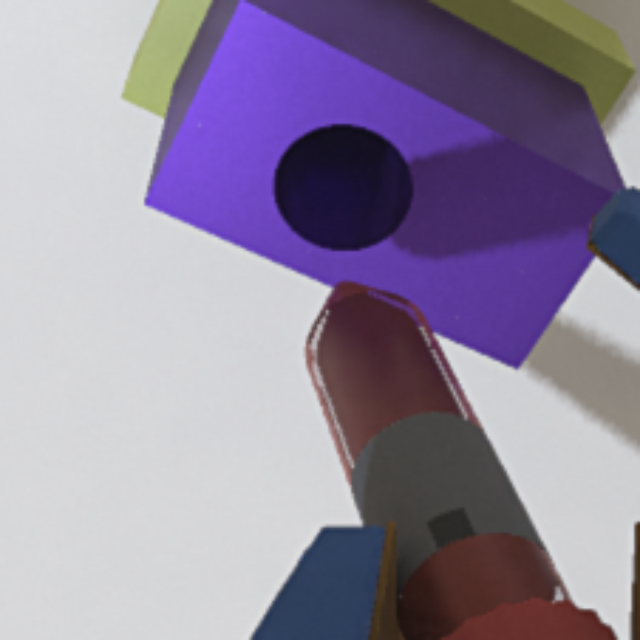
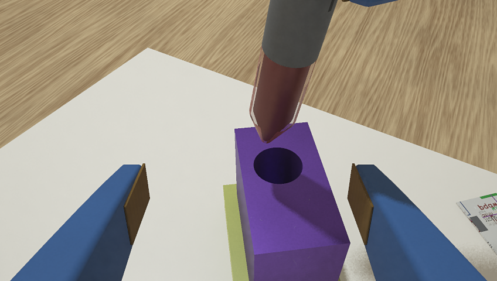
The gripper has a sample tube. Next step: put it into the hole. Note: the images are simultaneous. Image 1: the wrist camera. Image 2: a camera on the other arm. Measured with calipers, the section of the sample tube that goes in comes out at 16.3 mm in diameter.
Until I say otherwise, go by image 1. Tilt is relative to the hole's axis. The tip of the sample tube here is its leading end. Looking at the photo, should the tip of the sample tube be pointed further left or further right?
It should be pointed further right.
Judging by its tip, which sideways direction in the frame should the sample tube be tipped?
Right
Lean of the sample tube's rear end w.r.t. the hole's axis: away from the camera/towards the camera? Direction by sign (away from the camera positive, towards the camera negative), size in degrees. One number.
-1
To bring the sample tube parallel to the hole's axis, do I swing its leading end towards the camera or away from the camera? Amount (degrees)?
towards, 1 degree
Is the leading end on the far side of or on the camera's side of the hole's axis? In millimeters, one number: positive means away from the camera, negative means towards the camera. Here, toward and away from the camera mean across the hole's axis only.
6.6
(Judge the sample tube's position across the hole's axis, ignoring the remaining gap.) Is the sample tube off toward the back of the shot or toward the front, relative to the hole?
Toward the back
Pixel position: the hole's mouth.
(343, 189)
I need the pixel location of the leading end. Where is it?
(345, 293)
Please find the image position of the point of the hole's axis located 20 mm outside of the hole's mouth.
(345, 255)
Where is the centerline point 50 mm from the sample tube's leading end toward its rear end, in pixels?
(441, 513)
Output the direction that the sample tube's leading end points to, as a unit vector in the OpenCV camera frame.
[-0.30, -0.56, 0.77]
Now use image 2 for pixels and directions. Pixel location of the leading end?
(266, 138)
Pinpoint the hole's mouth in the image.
(278, 164)
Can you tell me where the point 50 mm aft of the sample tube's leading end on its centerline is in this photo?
(296, 26)
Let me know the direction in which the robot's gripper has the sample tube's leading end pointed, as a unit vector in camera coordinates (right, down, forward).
[-0.13, 0.60, 0.79]
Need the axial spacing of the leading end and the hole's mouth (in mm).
18.4 mm
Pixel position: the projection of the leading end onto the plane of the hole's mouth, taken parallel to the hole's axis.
(264, 171)
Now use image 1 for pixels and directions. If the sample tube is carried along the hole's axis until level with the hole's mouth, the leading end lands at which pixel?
(343, 231)
